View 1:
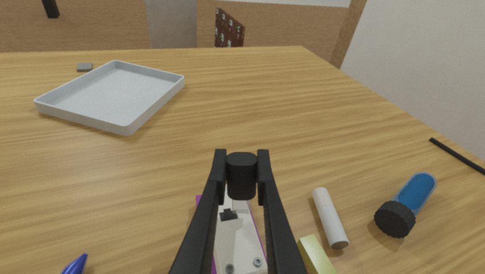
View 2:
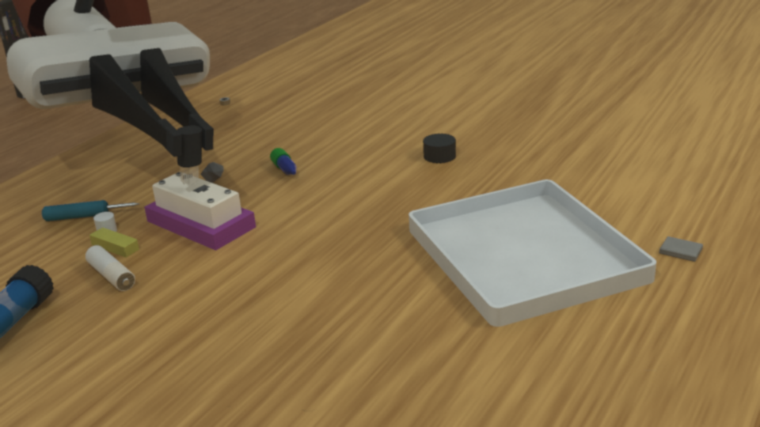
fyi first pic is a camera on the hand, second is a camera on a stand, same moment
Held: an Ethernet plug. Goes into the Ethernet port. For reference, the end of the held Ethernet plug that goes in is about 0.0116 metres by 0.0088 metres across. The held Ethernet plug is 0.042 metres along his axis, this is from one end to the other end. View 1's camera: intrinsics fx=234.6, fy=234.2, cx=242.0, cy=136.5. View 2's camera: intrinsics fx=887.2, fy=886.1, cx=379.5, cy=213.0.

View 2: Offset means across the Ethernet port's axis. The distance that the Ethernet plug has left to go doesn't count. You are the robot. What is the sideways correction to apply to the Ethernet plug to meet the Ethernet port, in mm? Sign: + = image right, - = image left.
+7.5 mm
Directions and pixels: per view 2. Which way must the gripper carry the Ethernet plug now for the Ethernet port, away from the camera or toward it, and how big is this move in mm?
Away from the camera, 2.3 mm.
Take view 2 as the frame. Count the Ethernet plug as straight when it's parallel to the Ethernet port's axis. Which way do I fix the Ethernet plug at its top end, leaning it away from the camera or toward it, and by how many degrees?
Away from the camera, 5°
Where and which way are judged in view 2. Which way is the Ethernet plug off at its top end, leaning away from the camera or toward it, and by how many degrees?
Toward the camera, 5°
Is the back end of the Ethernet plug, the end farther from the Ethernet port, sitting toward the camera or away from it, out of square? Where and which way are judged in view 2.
Toward the camera
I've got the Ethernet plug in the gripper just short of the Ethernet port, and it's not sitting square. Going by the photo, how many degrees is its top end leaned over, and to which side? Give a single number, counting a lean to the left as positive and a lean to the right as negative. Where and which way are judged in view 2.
-9°
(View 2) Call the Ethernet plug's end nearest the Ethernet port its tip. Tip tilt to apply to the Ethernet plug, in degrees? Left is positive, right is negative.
-9°
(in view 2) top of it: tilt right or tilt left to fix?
left
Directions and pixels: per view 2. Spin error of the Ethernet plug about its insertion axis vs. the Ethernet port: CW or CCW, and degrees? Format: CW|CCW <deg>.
CW 16
